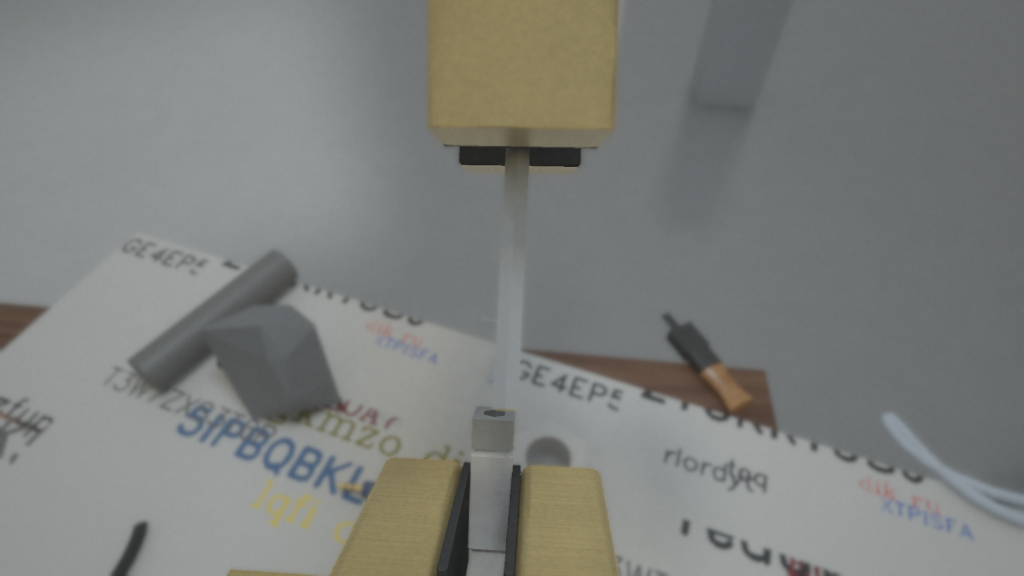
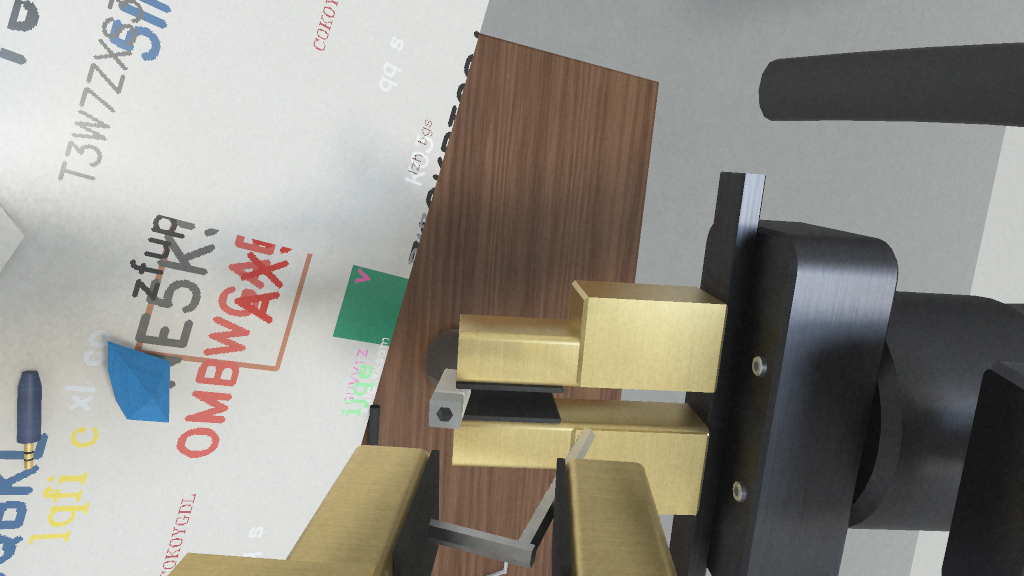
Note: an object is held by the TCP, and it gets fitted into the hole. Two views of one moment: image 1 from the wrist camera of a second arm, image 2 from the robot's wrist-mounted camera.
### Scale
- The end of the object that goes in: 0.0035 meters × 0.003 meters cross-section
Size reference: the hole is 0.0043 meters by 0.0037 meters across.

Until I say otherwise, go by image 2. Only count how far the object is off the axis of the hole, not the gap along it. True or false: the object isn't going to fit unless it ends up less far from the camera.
False
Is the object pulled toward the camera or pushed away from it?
pulled
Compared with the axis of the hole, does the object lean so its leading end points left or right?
right
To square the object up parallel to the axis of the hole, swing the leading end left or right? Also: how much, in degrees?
16° left
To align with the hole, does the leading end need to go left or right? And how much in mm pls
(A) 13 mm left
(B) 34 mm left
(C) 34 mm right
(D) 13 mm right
B
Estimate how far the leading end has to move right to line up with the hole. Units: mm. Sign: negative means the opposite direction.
-34
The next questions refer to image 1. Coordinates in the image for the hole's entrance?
[494, 413]
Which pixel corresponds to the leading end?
[505, 410]
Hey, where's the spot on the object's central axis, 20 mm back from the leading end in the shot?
[513, 244]
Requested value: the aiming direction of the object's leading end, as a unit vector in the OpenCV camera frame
[-0.05, 0.98, -0.19]
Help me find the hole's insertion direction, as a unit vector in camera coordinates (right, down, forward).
[-0.04, 1.00, 0.09]
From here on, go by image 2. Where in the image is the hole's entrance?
[444, 414]
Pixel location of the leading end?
[587, 434]
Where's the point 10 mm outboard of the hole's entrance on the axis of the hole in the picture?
[437, 432]
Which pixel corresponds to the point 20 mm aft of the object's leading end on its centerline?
[565, 475]
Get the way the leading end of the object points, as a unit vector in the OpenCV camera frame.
[0.34, -0.17, 0.92]
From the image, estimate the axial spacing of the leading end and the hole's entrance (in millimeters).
11
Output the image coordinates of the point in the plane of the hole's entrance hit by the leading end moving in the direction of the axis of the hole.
[584, 414]
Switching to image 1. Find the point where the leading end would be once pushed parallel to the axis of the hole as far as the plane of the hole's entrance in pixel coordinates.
[501, 501]
